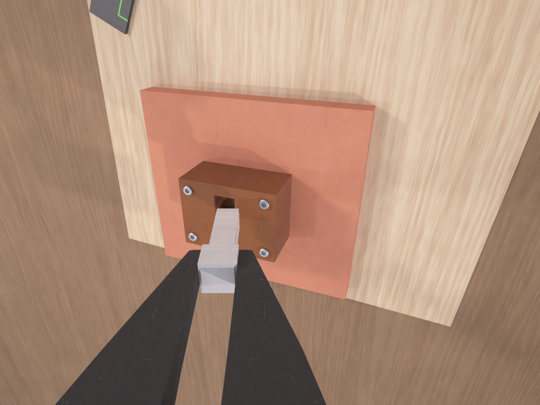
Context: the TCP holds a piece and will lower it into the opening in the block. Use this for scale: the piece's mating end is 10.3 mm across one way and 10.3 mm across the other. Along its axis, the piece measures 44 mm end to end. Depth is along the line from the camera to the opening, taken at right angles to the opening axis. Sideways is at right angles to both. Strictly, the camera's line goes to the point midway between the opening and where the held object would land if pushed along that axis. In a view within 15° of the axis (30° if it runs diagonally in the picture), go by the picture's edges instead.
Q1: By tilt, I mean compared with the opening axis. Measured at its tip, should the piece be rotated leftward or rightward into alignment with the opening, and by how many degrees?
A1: Rightward, 17°
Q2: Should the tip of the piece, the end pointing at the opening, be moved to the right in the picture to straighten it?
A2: Yes
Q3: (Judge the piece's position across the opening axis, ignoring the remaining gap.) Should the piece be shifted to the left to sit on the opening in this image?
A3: Yes
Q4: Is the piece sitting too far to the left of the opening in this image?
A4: No
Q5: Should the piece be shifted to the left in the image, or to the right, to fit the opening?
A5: It should be shifted to the left.
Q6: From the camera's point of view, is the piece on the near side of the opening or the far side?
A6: The near side.
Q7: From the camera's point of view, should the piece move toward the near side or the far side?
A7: Toward the far side.
